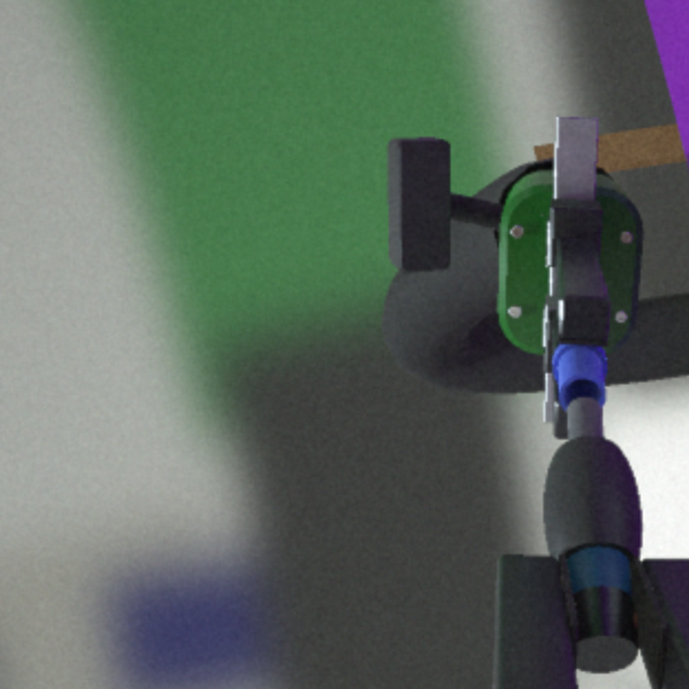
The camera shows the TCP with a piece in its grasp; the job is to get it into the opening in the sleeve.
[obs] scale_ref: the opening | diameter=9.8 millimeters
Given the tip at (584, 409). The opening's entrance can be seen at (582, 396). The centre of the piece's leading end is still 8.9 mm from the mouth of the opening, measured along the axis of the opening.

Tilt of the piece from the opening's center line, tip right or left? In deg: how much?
0°
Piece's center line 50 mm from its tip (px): (596, 568)
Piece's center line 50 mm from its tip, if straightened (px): (592, 516)
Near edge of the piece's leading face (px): (583, 397)
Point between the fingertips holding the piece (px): (597, 585)
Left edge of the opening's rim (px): (563, 397)
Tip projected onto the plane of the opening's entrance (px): (582, 395)
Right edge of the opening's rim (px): (601, 394)
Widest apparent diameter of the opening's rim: 38 px
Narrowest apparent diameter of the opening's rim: 34 px
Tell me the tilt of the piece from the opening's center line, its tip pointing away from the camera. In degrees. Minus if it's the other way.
-16
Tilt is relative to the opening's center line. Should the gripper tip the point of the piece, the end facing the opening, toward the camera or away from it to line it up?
Away from it
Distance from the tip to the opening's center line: 0.2 mm
